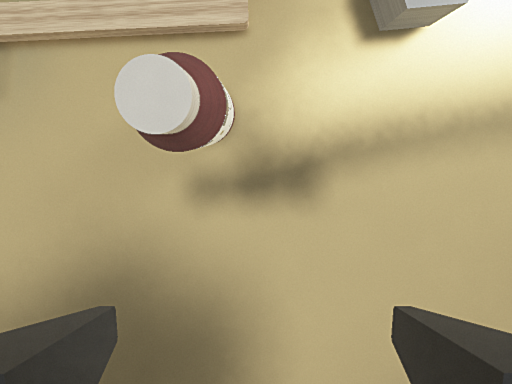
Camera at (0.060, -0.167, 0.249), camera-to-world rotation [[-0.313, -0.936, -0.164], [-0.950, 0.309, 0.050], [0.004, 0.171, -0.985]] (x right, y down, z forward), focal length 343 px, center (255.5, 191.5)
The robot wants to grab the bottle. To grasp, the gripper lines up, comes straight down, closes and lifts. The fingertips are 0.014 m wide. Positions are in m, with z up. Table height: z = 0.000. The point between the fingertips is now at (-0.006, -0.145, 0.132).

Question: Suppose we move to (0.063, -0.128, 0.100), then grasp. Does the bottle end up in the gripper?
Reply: No

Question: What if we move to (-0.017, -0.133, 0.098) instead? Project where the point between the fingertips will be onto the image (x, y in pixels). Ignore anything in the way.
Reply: (236, 311)

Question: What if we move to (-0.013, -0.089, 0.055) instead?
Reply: (168, 289)
